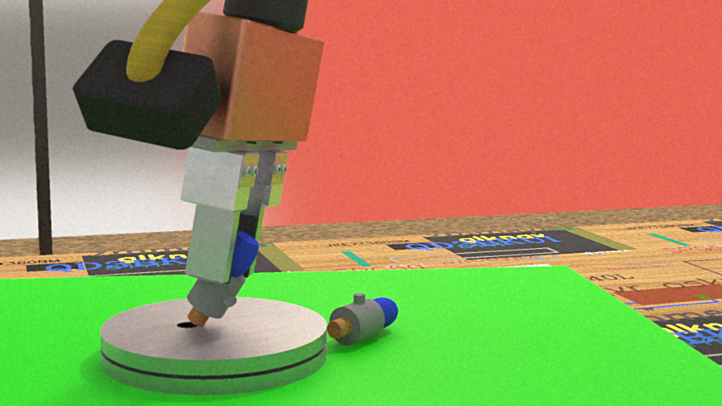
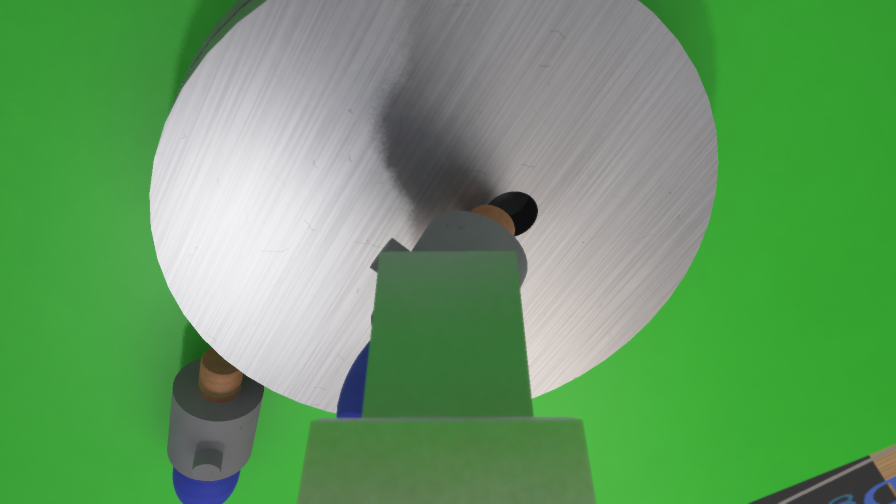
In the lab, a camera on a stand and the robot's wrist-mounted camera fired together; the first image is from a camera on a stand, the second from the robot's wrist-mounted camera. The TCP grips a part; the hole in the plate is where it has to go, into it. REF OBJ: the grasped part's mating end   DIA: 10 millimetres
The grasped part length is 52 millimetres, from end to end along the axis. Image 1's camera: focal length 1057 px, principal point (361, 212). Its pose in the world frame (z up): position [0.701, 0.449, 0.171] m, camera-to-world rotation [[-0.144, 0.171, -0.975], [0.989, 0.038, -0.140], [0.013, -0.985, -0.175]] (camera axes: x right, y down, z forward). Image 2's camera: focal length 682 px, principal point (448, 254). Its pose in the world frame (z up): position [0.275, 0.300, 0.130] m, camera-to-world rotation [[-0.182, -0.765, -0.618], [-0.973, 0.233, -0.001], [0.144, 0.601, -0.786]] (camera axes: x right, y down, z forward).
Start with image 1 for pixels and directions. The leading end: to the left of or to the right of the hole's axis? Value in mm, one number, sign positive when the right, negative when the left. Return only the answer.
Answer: 3.8
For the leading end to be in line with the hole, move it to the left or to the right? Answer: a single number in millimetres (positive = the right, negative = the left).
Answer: -3.8
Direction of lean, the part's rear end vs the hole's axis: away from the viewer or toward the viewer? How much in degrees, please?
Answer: toward, 9 degrees
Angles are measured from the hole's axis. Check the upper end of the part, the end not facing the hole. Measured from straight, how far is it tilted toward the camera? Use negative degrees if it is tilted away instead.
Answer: 9°
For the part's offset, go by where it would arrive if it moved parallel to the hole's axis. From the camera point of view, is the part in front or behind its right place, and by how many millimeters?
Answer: In front, 2.3 mm
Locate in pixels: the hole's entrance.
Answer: (187, 324)
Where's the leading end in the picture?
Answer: (195, 321)
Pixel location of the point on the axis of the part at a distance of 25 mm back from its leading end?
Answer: (220, 281)
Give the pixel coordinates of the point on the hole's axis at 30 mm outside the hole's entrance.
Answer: (186, 268)
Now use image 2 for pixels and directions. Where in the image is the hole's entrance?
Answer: (510, 215)
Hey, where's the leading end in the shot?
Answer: (492, 223)
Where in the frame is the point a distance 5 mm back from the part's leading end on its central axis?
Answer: (483, 239)
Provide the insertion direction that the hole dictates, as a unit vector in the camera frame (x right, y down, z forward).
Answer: [-0.14, -0.60, 0.79]
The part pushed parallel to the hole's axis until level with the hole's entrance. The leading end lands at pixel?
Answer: (489, 216)
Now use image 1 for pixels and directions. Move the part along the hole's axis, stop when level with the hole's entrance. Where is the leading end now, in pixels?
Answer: (195, 325)
